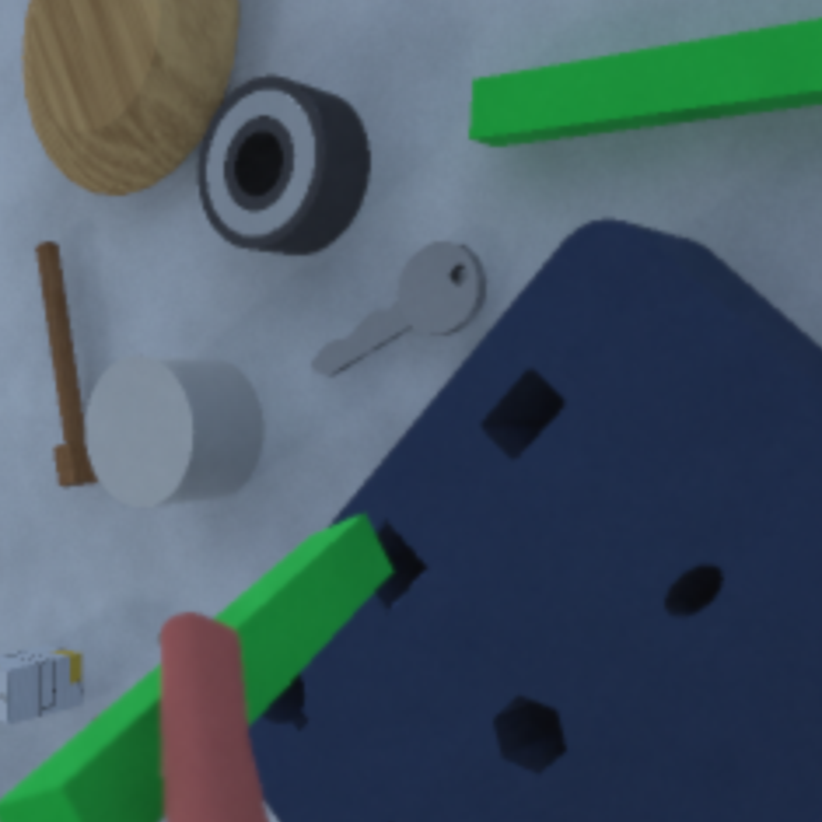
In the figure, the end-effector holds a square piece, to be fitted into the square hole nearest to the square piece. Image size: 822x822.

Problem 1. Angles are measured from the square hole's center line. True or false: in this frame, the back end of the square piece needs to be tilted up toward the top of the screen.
True
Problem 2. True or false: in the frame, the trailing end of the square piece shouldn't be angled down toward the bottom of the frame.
True
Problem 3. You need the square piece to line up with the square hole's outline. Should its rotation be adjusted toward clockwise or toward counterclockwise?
It should be adjusted toward counterclockwise.
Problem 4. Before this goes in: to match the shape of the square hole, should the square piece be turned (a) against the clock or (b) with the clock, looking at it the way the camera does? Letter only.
a
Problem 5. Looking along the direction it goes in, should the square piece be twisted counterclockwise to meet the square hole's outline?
Yes.
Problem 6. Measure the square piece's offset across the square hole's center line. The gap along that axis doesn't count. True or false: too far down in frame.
False
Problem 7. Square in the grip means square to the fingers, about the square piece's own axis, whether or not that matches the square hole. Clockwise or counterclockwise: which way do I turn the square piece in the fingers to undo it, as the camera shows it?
counterclockwise
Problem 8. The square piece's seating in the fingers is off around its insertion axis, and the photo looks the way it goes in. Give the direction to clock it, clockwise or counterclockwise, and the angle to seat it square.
counterclockwise, 25°
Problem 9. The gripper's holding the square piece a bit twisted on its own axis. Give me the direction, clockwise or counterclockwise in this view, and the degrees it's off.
Clockwise, 25°
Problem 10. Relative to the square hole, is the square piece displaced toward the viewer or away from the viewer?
Toward the viewer
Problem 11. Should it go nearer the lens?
No
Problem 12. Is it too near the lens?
Yes
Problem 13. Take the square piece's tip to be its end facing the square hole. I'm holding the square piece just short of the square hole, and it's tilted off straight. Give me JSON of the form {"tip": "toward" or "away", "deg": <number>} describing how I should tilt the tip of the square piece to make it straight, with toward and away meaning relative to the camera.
{"tip": "toward", "deg": 10}
